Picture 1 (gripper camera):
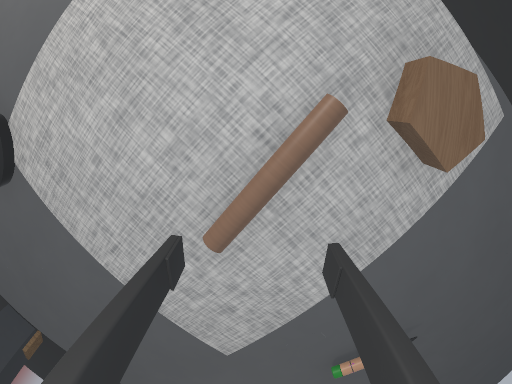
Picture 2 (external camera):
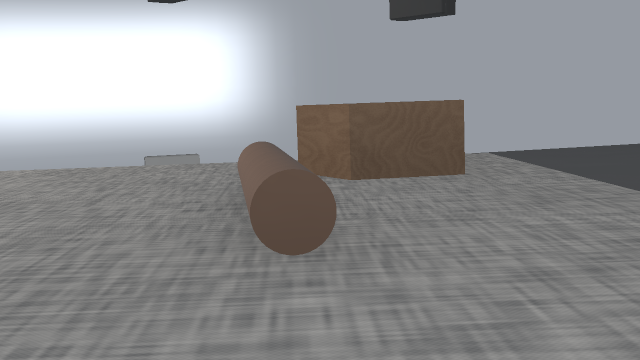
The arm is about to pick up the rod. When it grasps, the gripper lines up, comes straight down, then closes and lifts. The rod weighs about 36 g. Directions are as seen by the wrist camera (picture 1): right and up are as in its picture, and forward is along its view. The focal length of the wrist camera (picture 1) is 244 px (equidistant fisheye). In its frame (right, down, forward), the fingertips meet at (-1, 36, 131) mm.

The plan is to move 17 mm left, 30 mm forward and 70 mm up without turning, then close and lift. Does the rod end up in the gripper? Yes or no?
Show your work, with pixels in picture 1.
Open fingertips: (173, 140) and (288, 143)
Their height above the table: 9 mm
Way in: a finger hits the rod at (291, 159).
Answer: No

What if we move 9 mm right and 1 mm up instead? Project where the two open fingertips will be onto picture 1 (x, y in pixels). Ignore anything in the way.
(199, 250) and (340, 256)

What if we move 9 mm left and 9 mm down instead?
(169, 265) and (308, 273)

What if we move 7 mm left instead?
(172, 250) and (313, 259)

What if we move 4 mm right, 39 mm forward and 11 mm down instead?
(204, 253) and (314, 258)

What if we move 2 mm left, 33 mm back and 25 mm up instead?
(156, 211) and (345, 220)

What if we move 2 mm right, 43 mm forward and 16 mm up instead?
(203, 215) and (312, 221)

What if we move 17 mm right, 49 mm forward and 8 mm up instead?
(224, 226) and (329, 230)

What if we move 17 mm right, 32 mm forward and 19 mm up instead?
(219, 213) and (335, 218)
